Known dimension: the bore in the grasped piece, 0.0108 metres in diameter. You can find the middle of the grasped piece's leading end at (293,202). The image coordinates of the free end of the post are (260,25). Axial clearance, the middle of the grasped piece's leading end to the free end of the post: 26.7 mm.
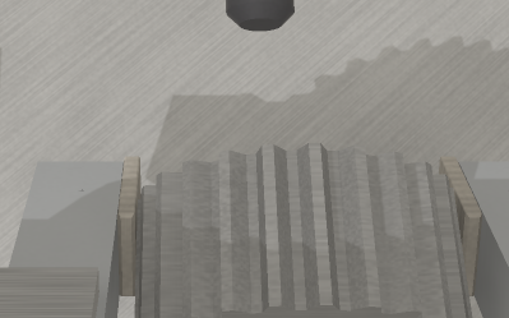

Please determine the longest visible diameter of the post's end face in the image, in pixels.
43
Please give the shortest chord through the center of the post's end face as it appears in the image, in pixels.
13
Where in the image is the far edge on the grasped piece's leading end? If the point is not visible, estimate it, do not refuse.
(294,244)
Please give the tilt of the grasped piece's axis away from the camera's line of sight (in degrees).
71.3
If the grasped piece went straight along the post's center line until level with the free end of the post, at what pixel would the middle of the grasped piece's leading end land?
(287,25)
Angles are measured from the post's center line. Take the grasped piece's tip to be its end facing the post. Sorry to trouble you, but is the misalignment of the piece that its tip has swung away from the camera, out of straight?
Yes
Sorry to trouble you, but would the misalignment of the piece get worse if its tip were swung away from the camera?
Yes
